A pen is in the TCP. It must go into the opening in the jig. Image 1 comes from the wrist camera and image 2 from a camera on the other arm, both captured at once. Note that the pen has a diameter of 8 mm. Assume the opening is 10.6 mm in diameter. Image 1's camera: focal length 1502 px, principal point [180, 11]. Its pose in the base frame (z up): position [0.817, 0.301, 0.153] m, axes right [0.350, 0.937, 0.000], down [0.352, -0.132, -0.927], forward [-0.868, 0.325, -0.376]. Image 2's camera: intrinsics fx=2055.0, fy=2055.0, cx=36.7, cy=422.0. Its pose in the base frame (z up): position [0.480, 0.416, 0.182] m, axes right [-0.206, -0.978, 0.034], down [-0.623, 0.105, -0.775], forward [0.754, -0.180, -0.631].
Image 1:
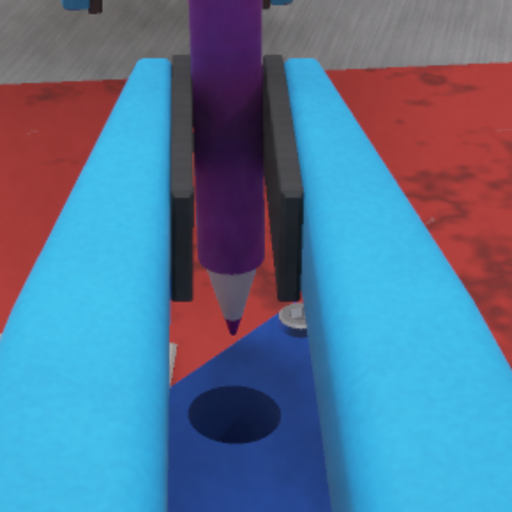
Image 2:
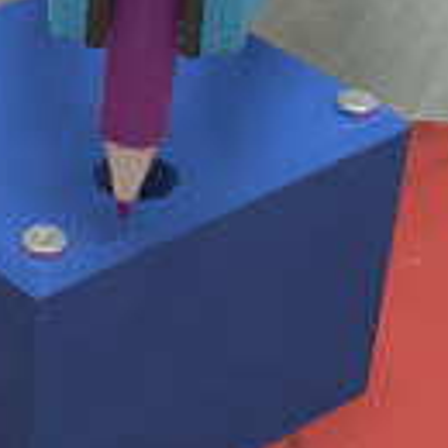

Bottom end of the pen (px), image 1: [233, 333]
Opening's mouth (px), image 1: [234, 414]
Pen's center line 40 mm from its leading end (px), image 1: [225, 36]
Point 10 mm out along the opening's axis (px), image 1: [235, 339]
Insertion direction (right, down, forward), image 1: [0.00, 0.93, 0.38]
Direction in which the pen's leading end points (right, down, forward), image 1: [0.03, 0.90, 0.43]
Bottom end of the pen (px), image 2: [122, 217]
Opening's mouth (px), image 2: [135, 176]
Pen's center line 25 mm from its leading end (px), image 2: [145, 22]
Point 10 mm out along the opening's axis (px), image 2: [141, 105]
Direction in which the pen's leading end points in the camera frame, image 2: [-0.08, 0.80, 0.59]
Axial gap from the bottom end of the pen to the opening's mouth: 2.2 mm
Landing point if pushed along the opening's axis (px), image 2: [121, 233]
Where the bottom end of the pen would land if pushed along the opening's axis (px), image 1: [232, 348]
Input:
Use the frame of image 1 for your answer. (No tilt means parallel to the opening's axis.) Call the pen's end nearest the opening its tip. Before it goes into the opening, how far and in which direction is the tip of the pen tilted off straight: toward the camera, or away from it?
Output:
3° away from the camera
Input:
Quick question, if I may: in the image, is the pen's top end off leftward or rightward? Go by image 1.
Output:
It is off 2° leftward.
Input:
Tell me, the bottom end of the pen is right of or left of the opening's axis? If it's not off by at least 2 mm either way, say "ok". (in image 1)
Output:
ok
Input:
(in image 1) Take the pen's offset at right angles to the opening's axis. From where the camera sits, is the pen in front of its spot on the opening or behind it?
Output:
behind
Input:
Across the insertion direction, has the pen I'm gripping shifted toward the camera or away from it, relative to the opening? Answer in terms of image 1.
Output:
It has shifted away from the camera.
